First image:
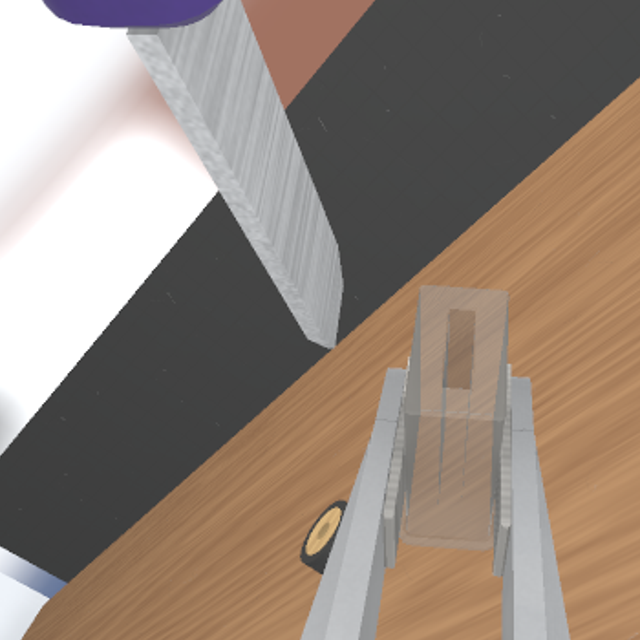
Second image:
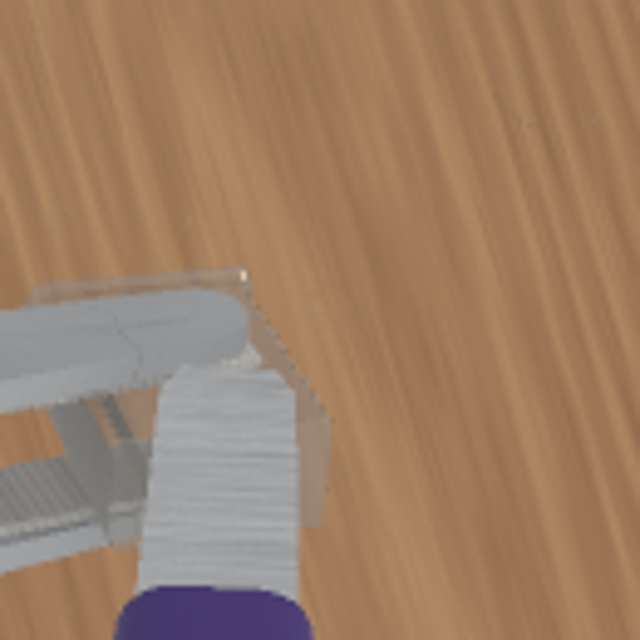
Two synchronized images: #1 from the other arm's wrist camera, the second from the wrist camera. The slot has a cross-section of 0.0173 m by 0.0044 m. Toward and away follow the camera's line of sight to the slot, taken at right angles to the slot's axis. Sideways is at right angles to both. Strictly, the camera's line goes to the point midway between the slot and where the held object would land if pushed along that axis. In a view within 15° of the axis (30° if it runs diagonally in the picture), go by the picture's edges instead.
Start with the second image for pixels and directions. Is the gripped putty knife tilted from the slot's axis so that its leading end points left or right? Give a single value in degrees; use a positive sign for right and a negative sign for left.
+14
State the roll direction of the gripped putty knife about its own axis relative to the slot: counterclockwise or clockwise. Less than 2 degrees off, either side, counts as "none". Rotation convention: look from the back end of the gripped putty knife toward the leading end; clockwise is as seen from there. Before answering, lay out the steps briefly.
Across its leading end, its midline runs from [182, 370] to [275, 374]
Matched to the slot, that would run from [182, 370] to [275, 374]
So it's rolled about 0°
=> none
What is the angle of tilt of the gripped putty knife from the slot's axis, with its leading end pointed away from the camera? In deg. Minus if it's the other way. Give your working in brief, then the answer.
Leading end at [229, 372]
50 mm back along its center line: [217, 589]
If it were straight, that would be at [377, 619]
The difference has a component of 89.2 px toward the camera
At about 8.08 px/mm, that's 89.2 / 8.08 = 11.0 mm
Its back end leans asin(11.0 / 50) = 13° that way, so its leading end points away from the camera
=> +13
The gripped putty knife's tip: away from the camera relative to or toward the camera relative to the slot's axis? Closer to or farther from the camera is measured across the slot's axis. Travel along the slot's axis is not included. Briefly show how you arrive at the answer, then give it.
The second image: leading end at [229, 372], slot at [221, 486]
The first image: leading end at [335, 316], slot at [459, 345]
Let g be the gap along the axis, d the offset away from the second image's camera, and s the offset to the right in the second image
s ≈ 7.5 mm
In the second image it looks -10.6 mm out along the axis: 0.58 g + 0.81 d - 0.02 s = -10.6
In the first image it looks -19.3 mm across the axis (right is positive): 0.88 d - 0.47 s = -19.3
Solving: g = 7.0 mm, d = -17.9 mm
=> toward
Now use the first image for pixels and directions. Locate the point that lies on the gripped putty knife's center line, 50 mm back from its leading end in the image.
[215, 67]
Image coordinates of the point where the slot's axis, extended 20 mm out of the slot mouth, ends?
[465, 250]
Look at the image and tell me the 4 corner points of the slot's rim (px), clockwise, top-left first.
[449, 307], [476, 309], [471, 388], [442, 386]
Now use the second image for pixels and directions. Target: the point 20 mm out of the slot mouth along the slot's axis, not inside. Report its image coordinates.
[269, 574]
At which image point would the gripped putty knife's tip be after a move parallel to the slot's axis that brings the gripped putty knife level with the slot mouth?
[211, 343]
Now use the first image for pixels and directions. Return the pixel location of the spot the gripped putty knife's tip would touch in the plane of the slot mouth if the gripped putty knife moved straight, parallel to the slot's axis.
[339, 346]
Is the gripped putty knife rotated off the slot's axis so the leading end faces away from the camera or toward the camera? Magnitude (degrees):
away, 18 degrees
